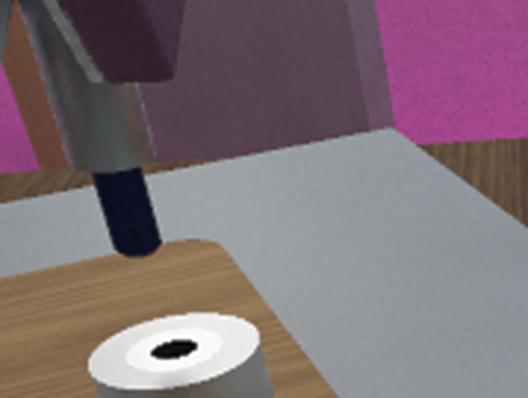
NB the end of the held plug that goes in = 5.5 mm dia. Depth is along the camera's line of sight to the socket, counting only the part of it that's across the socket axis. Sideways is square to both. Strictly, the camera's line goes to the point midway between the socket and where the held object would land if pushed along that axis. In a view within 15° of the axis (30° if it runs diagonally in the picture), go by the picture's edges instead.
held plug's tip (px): [139, 251]
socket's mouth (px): [174, 349]
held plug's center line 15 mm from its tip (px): [101, 119]
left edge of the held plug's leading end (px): [122, 254]
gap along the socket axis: 0.9 cm
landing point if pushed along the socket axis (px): [162, 322]

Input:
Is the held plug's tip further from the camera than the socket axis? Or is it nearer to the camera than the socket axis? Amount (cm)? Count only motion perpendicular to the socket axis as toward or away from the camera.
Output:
further, 0.9 cm

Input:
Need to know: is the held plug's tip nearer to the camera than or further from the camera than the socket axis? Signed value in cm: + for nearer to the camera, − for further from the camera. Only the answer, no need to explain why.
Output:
-0.9

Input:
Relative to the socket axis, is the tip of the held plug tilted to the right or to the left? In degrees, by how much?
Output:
left, 1°
